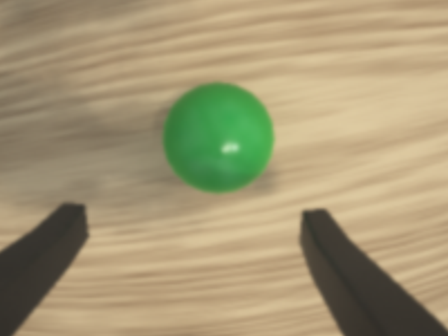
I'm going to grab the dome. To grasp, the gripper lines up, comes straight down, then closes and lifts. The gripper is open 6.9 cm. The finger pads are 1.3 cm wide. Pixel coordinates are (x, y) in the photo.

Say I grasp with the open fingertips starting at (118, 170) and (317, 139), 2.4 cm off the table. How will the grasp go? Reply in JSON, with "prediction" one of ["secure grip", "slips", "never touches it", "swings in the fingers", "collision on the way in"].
{"prediction": "never touches it"}
